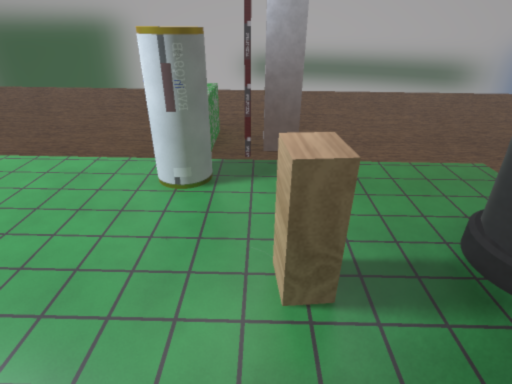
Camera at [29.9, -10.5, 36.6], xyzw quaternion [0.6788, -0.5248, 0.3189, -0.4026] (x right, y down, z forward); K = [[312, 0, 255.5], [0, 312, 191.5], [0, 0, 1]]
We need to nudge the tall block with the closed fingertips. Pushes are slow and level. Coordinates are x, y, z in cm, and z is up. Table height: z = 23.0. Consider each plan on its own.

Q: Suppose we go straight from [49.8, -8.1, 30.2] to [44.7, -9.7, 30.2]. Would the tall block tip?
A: Yes

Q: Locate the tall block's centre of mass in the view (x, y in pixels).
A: [307, 220]

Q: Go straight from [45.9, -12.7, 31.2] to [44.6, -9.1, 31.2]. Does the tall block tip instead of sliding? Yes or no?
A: Yes
